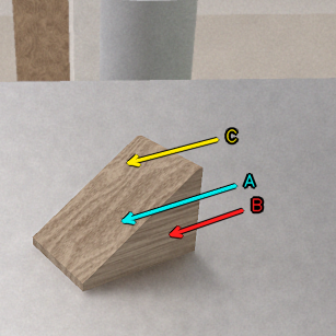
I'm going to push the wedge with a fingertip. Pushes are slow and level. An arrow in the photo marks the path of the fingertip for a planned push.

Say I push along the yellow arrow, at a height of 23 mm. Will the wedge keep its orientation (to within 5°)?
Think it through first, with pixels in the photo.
The push goes from [216, 139] to [129, 162].
In the photo, it goes mostly left.
The center of mass is at [128, 215]. Projected to the push's height, it's at [130, 184].
The push's line passes above the center of mass.
Pushing left, above the center of mass, turns it counterclockwise.
Answer: No
